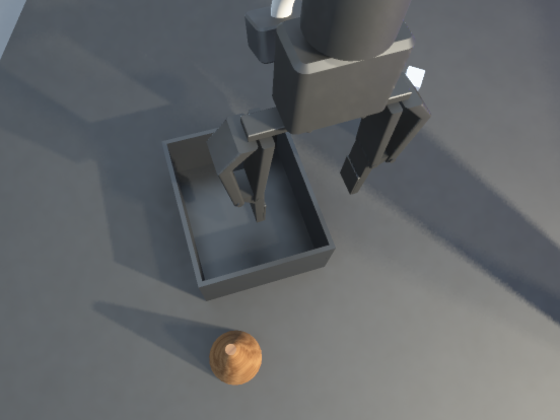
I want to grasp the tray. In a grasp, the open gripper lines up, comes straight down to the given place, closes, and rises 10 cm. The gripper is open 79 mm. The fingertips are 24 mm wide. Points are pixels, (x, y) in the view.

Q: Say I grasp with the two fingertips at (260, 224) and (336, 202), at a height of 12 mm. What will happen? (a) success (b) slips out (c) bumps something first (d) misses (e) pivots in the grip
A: a
